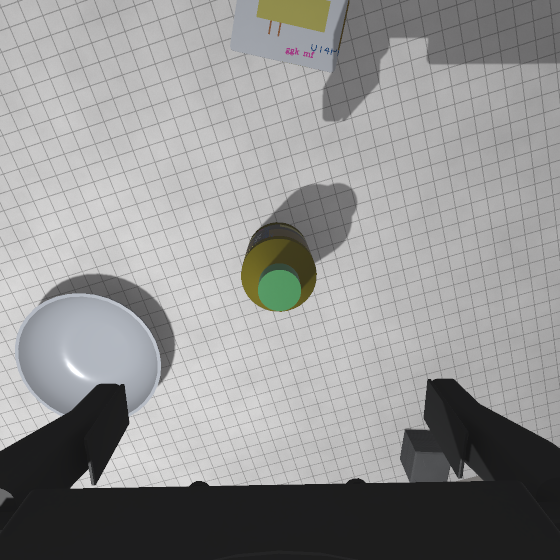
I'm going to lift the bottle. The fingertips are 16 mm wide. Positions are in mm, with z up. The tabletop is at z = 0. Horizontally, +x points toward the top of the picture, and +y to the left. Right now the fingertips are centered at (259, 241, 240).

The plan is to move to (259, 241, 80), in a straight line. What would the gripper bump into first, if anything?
Nothing
